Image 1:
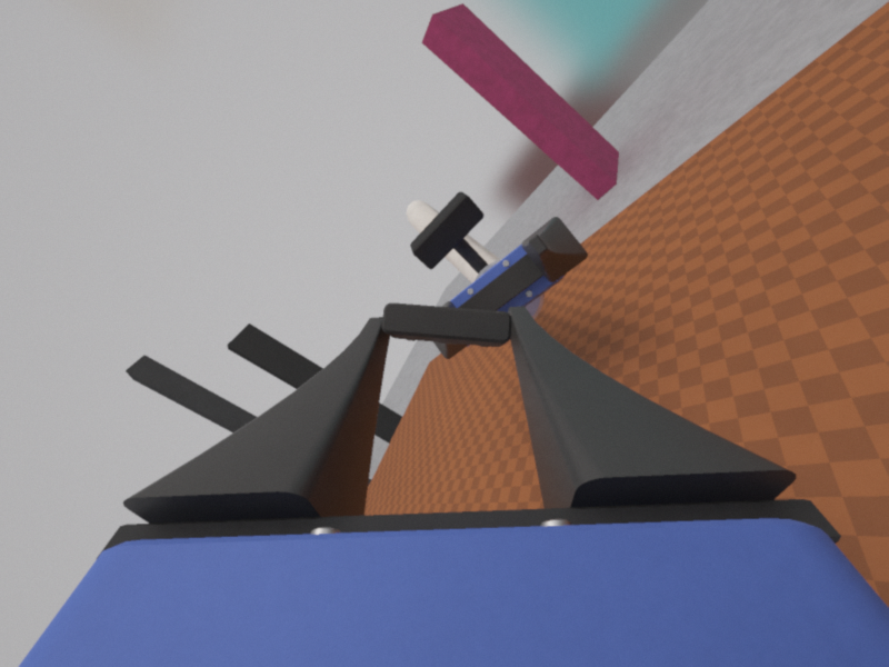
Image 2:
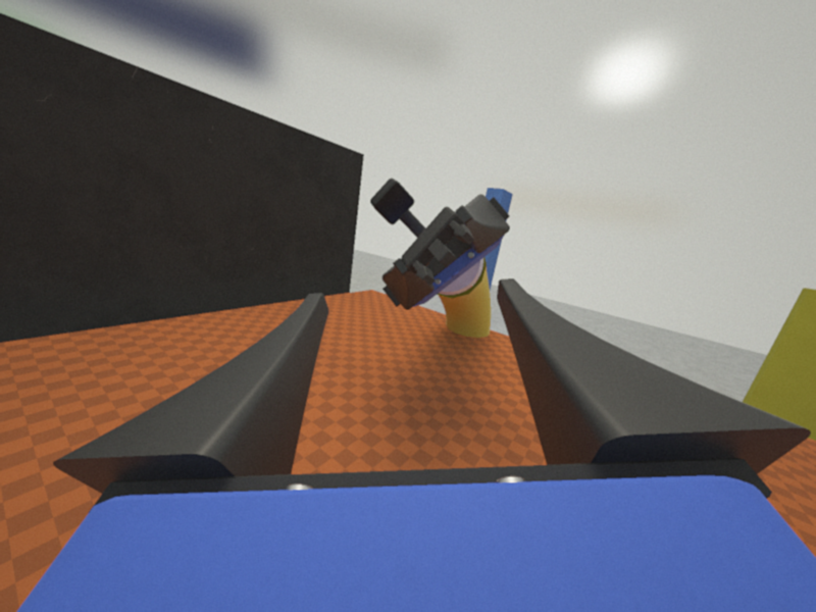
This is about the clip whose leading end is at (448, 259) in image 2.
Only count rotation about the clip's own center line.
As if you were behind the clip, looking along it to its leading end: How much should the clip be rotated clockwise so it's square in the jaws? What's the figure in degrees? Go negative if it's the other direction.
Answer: -9
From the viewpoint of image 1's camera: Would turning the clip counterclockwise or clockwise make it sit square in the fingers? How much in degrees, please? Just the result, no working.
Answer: counterclockwise, 9°
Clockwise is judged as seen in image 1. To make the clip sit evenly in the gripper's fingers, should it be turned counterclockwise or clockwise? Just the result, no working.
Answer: counterclockwise
